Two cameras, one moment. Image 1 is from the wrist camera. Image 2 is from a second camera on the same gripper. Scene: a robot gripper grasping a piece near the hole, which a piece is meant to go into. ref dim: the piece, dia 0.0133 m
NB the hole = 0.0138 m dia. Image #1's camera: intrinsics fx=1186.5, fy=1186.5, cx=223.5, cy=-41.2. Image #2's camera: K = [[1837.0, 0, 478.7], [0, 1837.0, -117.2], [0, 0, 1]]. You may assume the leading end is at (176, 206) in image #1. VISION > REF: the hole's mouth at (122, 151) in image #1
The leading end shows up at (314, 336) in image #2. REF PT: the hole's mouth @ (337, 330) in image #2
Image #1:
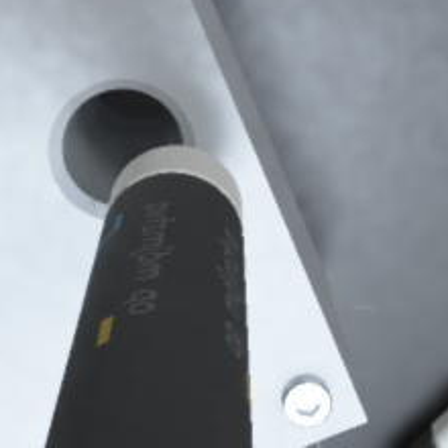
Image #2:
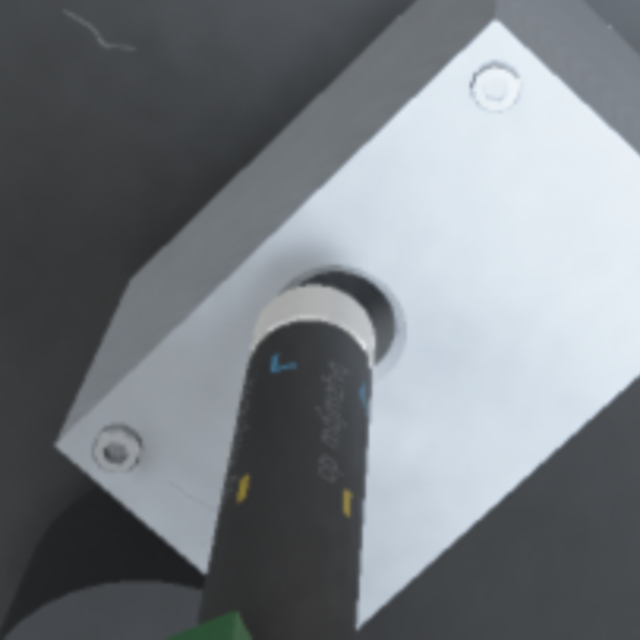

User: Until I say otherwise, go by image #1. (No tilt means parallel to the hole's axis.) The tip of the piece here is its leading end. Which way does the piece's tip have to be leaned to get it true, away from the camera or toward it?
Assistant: Away

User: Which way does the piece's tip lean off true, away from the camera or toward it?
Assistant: Toward

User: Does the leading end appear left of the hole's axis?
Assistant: no

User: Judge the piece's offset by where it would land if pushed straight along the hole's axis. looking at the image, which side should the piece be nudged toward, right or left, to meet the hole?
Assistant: left

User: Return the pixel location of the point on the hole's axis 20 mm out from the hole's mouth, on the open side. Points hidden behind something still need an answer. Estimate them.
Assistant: (109, 210)

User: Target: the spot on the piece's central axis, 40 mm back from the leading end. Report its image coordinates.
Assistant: (153, 420)

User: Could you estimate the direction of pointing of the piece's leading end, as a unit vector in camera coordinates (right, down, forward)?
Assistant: [0.00, -0.16, 0.99]

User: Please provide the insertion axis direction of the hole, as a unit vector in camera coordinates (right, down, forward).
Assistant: [-0.02, -0.12, 0.99]

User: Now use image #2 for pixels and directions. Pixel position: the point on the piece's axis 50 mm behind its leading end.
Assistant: (277, 621)

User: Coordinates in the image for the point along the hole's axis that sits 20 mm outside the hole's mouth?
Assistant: (320, 416)

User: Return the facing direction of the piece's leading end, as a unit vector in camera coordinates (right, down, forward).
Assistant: [-0.03, -0.24, 0.97]

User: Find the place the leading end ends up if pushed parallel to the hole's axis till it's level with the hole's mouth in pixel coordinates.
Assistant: (327, 280)

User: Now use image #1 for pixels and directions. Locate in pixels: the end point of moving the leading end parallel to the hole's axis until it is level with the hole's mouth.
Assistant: (178, 164)
